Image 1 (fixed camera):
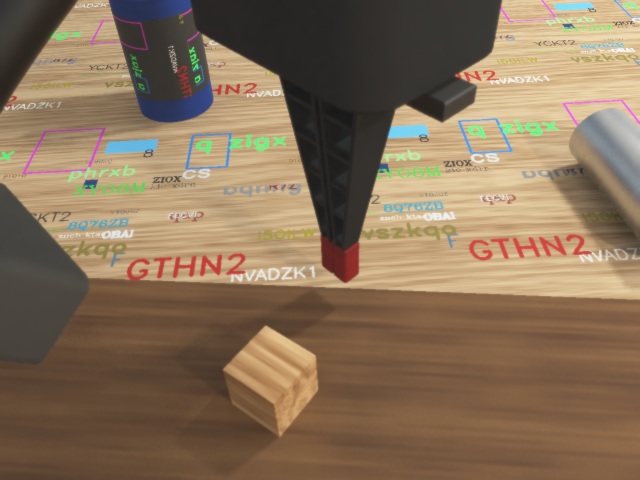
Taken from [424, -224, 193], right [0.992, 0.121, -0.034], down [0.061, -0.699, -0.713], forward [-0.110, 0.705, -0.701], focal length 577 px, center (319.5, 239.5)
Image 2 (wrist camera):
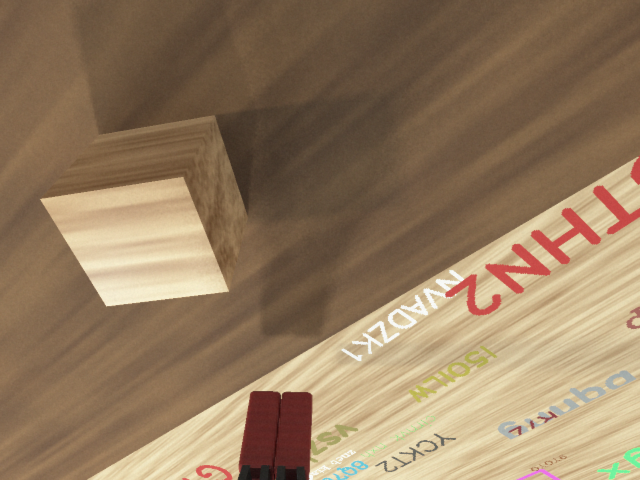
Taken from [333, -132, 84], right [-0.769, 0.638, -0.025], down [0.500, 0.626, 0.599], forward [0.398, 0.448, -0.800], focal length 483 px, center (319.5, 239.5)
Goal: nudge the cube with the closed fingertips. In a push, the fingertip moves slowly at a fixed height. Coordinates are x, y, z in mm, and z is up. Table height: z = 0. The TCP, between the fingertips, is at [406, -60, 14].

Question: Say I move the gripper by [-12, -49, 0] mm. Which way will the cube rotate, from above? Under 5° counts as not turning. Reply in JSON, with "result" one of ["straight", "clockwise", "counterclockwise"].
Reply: {"result": "clockwise"}
